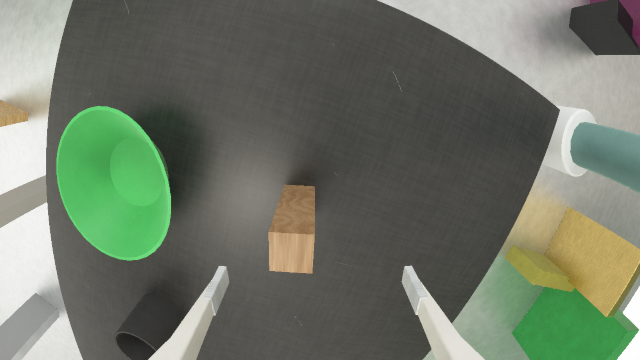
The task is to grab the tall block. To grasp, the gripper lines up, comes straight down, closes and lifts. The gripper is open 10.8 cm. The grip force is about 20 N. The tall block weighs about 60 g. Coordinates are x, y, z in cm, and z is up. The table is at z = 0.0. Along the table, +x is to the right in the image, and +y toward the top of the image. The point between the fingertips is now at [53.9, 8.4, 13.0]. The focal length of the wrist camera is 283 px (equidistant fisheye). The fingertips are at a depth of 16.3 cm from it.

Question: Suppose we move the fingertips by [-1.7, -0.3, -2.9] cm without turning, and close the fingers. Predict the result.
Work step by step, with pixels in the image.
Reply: Open fingertips: [217, 252] and [367, 254]
Their height above the table: 10.0 cm
Way in: clear.
The fingers overlap it by 0.3 cm from their tips.
Width at the pads: 3.0 cm
Once gripped, the pads press on it head-on.
Weight: about 60 g
Center of mass: [295, 221], 0.4 cm horizontally from the middle of where it's gripped
The pads can hold that.
Answer: It's held firmly, and lifts cleanly.
